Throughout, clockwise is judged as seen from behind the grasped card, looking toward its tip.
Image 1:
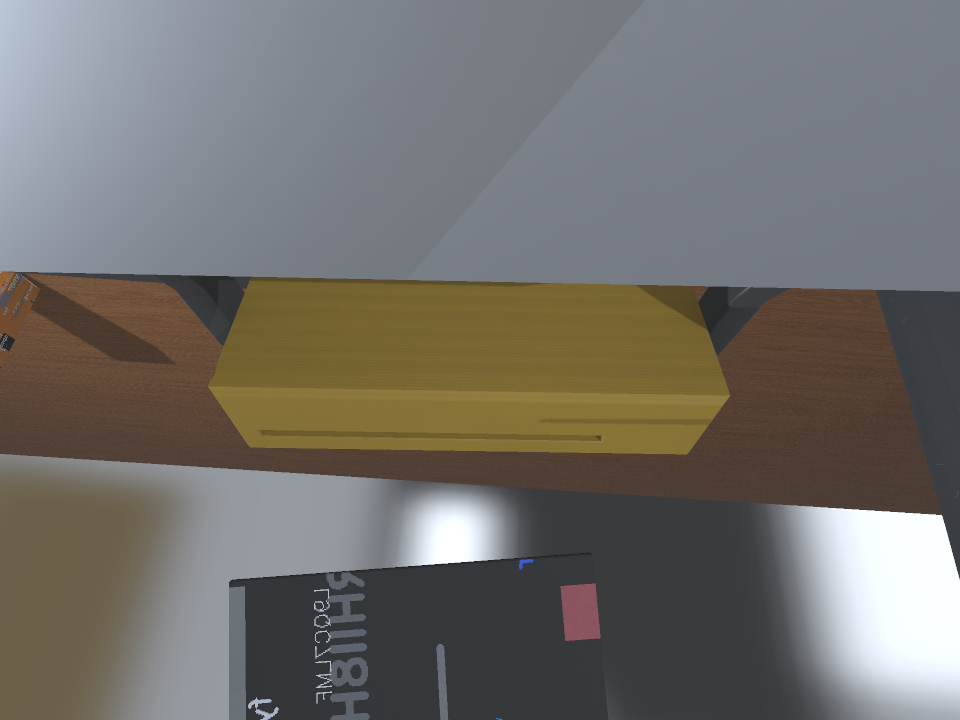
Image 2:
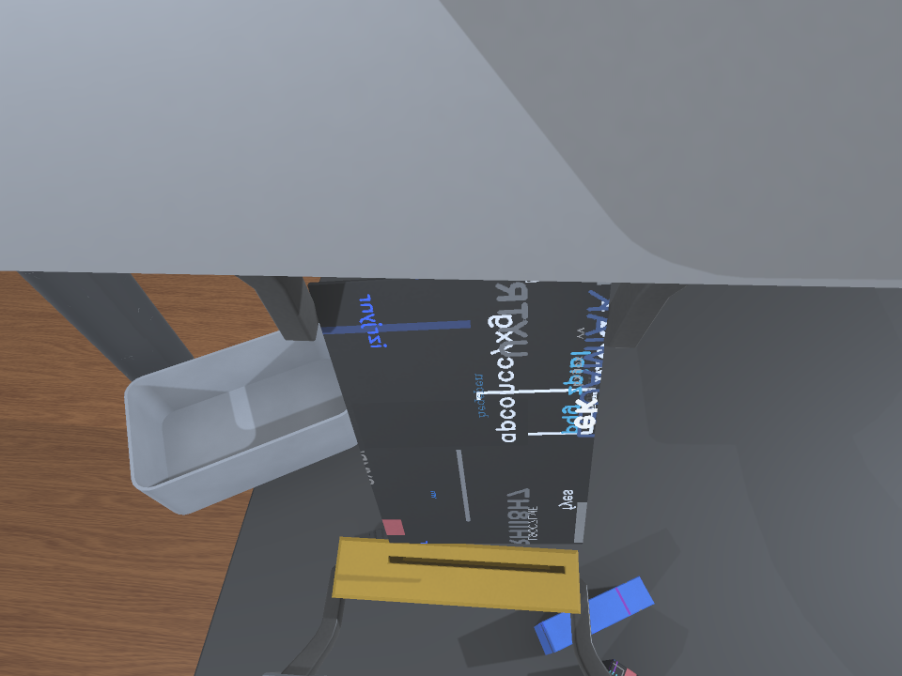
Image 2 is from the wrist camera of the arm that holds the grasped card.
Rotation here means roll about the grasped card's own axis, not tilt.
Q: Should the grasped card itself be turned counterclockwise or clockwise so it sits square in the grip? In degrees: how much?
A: Counterclockwise, 2°
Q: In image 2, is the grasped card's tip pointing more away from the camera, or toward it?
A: Away
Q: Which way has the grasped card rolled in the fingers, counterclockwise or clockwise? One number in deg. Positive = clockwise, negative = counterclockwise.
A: 2
